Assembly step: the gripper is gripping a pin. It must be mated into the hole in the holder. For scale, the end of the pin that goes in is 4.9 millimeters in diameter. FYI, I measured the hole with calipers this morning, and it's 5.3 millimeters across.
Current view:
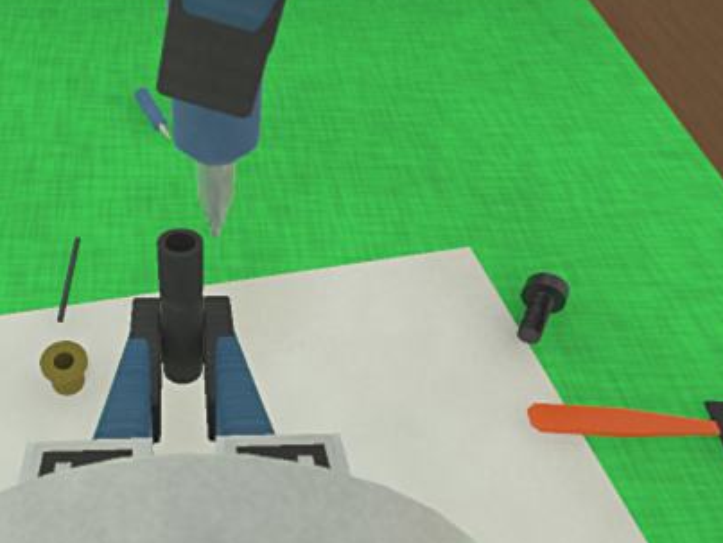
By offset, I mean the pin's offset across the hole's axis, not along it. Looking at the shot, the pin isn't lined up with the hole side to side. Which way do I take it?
Left

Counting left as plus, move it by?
5.3 mm

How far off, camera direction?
13.8 mm too close to the camera.

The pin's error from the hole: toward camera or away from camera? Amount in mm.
Toward camera, 13.8 mm.
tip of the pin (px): [215, 237]
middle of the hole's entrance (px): [180, 242]
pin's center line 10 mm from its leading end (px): [215, 175]
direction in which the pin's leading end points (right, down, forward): [0.01, 0.73, 0.69]
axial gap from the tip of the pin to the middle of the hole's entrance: 11.6 mm
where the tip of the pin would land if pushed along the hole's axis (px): [213, 298]
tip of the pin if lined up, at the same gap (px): [178, 182]
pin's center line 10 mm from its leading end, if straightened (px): [216, 174]
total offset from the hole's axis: 14.8 mm
